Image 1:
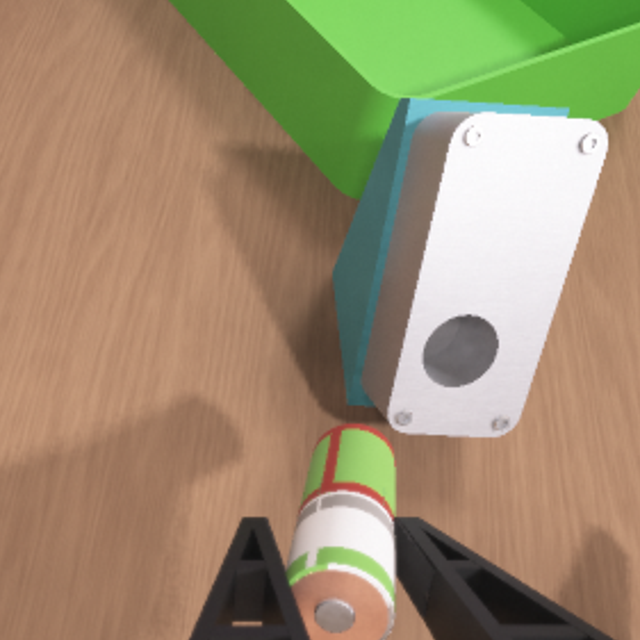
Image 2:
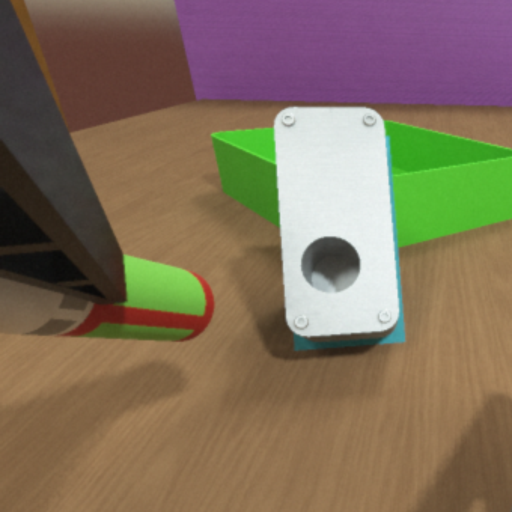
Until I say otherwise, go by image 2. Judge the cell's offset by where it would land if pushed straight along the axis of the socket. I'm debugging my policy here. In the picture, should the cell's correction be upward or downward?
Upward

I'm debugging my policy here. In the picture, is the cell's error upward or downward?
Downward

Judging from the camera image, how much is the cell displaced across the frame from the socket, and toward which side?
37.4 mm toward the left

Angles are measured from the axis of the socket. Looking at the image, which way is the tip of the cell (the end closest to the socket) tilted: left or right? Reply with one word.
right

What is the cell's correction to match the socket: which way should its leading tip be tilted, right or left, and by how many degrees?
Left, 17 degrees

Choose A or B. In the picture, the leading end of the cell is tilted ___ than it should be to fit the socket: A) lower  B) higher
B
